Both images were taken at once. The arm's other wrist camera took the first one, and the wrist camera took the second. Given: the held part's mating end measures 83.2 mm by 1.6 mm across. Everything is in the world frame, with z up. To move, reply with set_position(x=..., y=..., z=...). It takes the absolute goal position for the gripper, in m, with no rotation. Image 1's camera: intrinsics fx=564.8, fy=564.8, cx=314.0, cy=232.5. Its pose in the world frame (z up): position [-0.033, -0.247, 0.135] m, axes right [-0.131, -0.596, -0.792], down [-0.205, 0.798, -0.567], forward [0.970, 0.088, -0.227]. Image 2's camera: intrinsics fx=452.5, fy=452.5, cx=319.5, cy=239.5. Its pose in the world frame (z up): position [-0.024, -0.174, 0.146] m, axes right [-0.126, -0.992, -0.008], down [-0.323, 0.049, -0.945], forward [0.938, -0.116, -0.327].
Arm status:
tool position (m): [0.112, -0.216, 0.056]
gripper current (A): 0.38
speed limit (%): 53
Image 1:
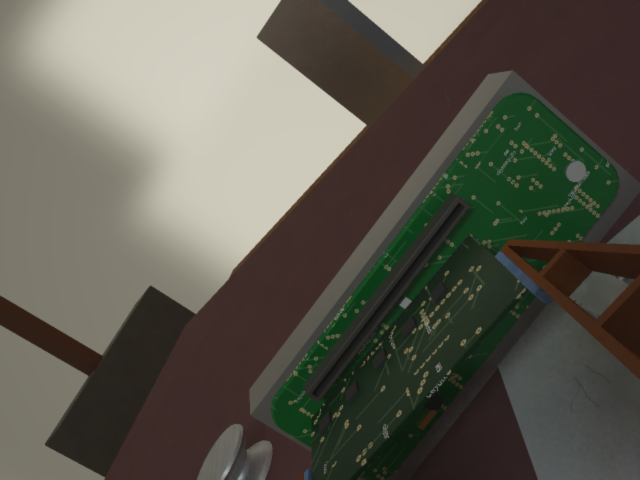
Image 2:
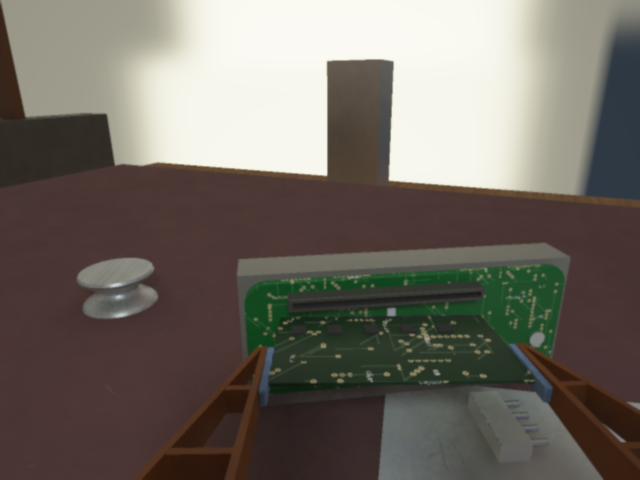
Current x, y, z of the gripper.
[0.112, -0.216, 0.056]
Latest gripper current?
0.38 A
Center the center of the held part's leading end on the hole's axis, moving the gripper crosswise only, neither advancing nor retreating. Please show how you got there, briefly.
Now at [0.112, -0.216, 0.056]
Move by [0.000, -0.006, 0.002]
x: 0.112 + 0.000 = 0.112
y: -0.216 - 0.006 = -0.222
z: 0.056 + 0.002 = 0.058
Final answer: set_position(x=0.112, y=-0.222, z=0.058)
